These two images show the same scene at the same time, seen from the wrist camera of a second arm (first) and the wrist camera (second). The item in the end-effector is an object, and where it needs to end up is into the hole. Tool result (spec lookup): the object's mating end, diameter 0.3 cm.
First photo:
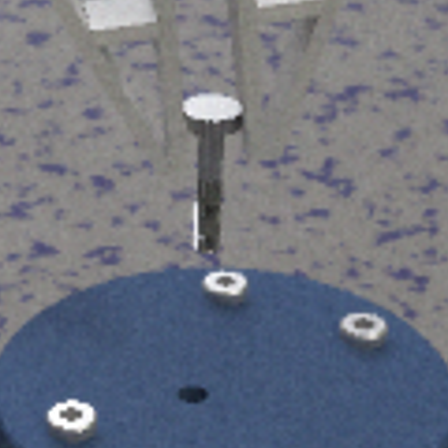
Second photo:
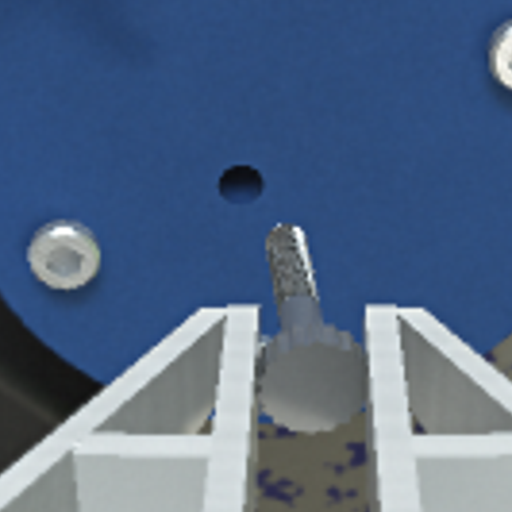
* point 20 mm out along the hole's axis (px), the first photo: [196, 250]
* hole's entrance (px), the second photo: [241, 185]
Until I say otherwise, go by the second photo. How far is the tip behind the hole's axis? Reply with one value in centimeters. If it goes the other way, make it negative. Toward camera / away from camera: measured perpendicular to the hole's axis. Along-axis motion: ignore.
-0.4
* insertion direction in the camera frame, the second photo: [-0.11, -0.37, 0.92]
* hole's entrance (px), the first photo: [192, 394]
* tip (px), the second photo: [285, 240]
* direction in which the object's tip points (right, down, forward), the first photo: [0.01, 0.89, 0.46]
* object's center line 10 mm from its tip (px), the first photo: [210, 174]
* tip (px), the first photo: [207, 248]
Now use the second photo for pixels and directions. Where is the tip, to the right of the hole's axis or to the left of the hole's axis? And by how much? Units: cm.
0.3 cm right
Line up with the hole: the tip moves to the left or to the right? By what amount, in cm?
0.3 cm left
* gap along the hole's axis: 1.8 cm
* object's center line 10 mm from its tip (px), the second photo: [299, 314]
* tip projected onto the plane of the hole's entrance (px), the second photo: [265, 133]
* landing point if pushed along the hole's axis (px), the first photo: [204, 372]
